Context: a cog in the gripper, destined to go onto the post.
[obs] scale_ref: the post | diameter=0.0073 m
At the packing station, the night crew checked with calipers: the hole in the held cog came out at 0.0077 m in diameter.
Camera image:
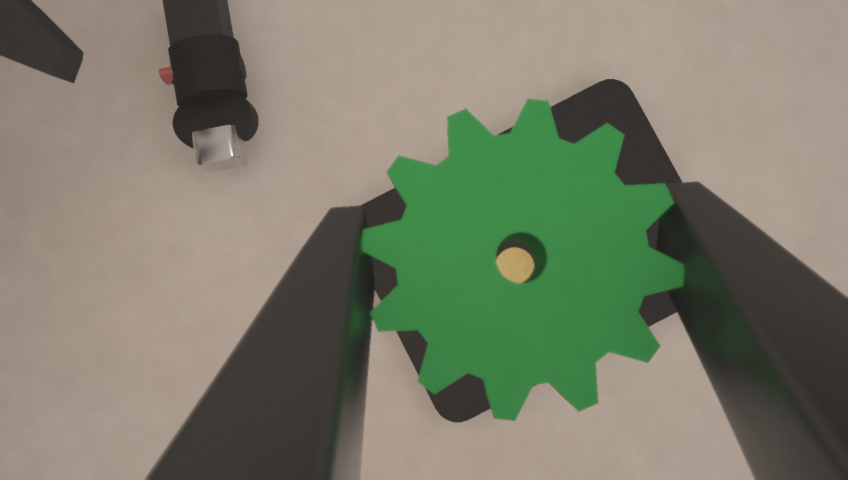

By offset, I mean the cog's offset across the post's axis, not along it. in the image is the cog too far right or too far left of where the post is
too far left
